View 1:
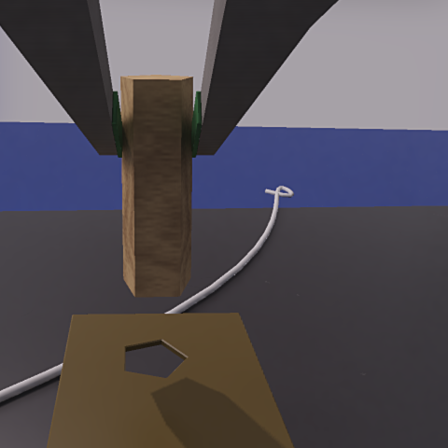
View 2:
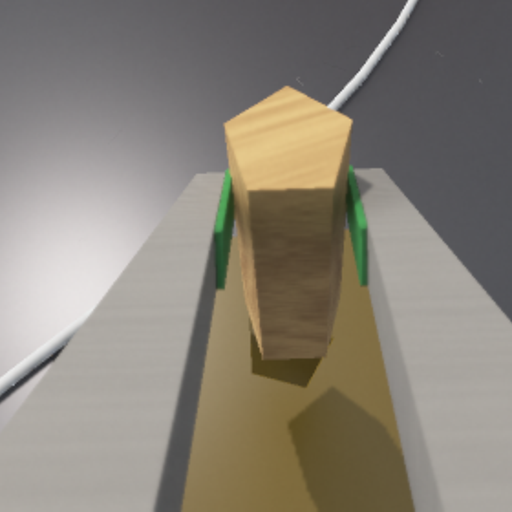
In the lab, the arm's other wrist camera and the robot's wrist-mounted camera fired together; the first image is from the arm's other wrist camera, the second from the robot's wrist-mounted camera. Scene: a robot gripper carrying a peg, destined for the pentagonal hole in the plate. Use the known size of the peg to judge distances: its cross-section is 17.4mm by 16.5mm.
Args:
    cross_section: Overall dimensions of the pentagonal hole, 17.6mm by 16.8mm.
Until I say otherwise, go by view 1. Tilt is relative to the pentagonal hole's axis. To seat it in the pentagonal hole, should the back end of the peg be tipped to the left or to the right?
right
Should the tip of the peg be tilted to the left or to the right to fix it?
The tip should be tilted to the left.
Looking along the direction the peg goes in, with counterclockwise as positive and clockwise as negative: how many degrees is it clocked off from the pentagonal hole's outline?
15.0°
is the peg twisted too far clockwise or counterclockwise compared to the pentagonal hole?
counterclockwise
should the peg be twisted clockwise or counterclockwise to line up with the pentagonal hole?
clockwise
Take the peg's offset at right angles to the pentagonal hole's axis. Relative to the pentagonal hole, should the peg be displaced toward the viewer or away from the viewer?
Away from the viewer
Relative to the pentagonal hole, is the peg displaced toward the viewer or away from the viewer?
Toward the viewer
